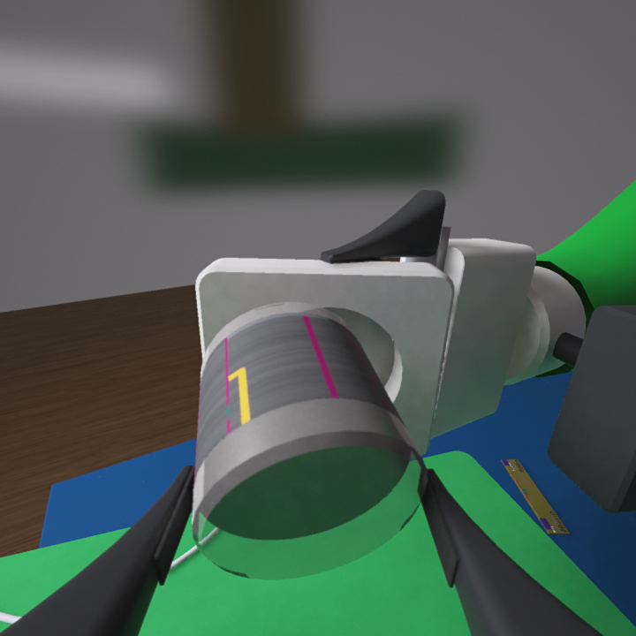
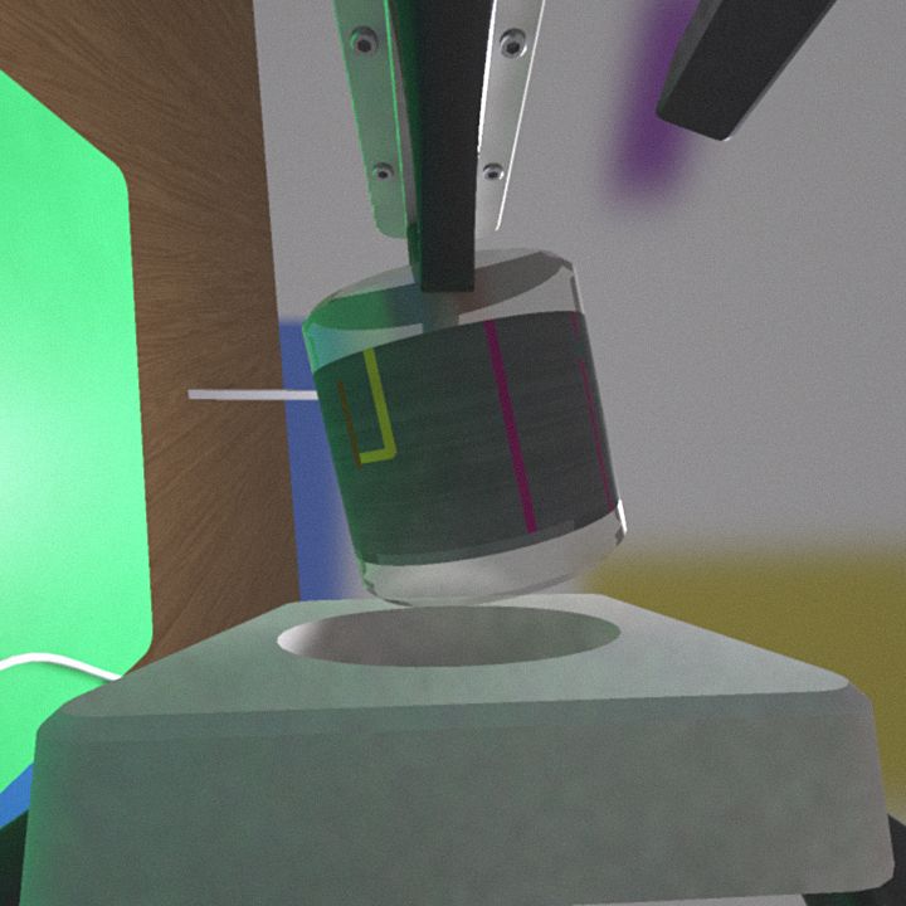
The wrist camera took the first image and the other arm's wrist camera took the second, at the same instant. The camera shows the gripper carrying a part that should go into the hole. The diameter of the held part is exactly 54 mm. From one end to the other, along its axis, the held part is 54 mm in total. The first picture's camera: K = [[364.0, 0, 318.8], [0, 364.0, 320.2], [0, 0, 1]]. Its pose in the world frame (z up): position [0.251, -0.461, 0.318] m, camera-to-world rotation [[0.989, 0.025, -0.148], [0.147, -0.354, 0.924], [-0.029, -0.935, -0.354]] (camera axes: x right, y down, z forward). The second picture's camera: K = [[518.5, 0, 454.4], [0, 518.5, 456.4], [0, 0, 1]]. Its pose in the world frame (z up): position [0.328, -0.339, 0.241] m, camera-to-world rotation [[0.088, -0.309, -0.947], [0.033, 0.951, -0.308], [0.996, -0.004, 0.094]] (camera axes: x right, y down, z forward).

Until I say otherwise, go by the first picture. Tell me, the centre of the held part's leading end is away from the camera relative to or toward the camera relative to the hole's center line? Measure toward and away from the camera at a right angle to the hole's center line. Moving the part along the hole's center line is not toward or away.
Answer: Toward
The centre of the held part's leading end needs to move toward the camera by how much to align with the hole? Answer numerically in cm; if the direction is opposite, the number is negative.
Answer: -0.93
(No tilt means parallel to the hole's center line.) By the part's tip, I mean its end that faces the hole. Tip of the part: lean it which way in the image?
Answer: Right
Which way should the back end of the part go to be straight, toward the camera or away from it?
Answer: Toward the camera, by 11.5°.
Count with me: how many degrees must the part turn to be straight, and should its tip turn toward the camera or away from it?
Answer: 11.5 degrees, away from the camera.
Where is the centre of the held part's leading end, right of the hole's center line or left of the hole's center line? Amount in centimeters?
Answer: 1.64 cm left
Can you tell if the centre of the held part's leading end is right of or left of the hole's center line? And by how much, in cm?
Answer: 1.64 cm left
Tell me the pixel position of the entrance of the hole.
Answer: [328, 376]
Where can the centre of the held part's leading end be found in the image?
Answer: [283, 367]
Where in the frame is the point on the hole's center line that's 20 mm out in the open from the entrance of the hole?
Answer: [330, 407]
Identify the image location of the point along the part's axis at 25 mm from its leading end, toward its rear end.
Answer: [296, 422]
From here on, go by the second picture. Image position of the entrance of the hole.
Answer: [449, 626]
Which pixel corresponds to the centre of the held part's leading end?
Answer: [493, 557]
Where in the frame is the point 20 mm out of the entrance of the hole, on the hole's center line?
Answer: [447, 510]
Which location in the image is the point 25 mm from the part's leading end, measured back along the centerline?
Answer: [467, 439]
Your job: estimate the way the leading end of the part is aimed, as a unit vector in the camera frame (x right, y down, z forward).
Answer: [0.21, 0.97, 0.08]
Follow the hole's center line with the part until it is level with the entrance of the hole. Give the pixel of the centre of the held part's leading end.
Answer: [494, 612]
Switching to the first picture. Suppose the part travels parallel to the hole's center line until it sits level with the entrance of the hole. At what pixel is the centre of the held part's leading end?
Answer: [286, 353]
